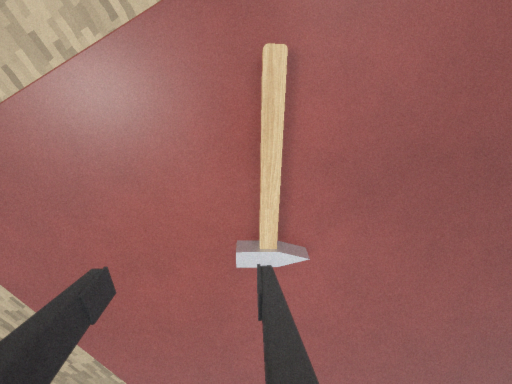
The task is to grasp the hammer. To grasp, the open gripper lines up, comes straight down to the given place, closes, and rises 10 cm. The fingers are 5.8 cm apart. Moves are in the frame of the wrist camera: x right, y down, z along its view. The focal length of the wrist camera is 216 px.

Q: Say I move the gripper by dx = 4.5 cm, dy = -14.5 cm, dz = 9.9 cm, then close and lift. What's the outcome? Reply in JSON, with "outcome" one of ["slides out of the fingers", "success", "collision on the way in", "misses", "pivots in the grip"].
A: {"outcome": "pivots in the grip"}

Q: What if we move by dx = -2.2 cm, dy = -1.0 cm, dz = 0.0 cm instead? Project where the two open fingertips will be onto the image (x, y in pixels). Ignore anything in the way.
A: (57, 254) and (202, 252)

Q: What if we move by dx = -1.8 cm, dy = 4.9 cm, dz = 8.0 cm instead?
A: (158, 300) and (233, 298)

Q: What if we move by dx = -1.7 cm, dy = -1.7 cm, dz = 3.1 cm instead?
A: (119, 225) and (226, 223)

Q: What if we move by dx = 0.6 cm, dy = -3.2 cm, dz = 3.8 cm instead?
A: (165, 196) and (266, 195)
